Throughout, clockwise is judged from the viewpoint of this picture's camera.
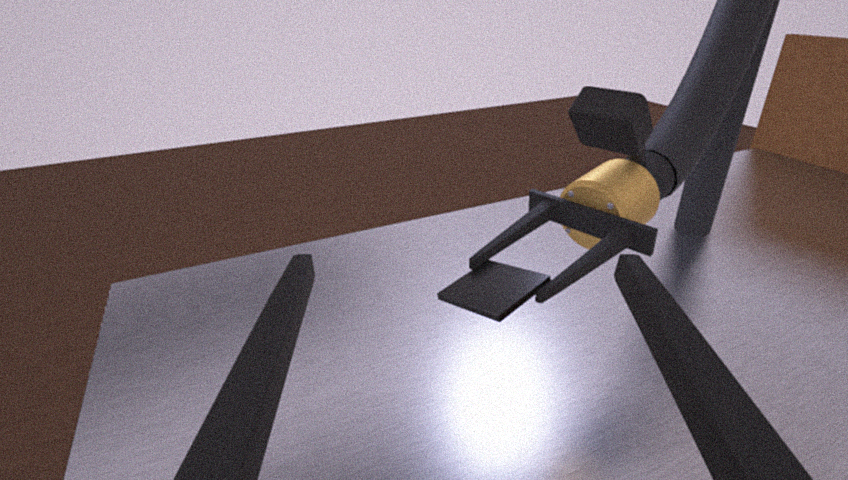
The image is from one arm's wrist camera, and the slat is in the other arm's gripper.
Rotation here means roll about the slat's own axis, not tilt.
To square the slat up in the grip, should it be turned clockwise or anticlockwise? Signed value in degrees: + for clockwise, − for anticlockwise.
+11
